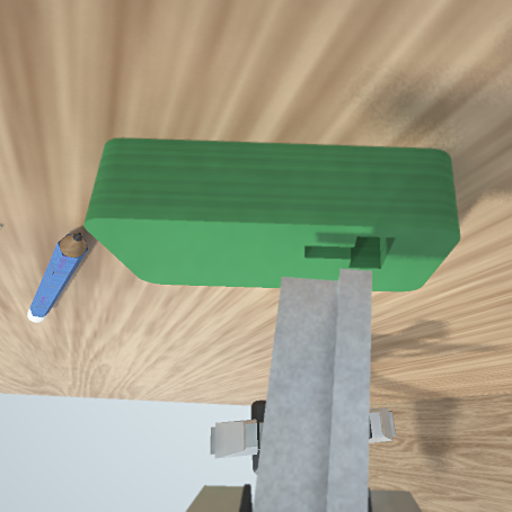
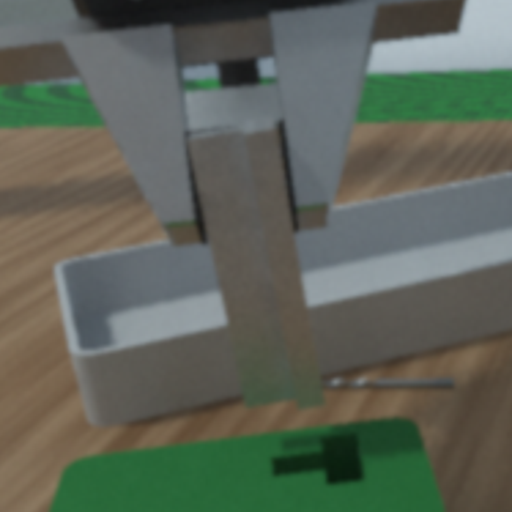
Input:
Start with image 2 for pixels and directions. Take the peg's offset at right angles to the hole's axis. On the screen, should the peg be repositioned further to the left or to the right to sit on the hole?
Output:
It should be repositioned further to the right.
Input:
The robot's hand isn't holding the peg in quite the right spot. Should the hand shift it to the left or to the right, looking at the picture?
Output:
It should shift it to the right.
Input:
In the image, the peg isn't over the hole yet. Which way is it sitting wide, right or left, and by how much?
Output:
Left, 6 mm
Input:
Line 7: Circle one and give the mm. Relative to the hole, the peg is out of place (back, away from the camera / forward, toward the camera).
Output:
Back, away from the camera, 11 mm
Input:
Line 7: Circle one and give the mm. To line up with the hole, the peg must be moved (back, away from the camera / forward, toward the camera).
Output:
Forward, toward the camera, 11 mm
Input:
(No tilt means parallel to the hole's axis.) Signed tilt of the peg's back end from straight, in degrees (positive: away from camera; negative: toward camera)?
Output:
+4.5°
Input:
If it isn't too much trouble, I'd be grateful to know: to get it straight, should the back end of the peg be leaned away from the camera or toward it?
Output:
Toward
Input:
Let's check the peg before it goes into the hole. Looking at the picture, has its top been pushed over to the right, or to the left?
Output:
Left
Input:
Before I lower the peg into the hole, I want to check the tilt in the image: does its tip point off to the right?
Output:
Yes
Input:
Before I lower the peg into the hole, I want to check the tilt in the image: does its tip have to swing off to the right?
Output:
No
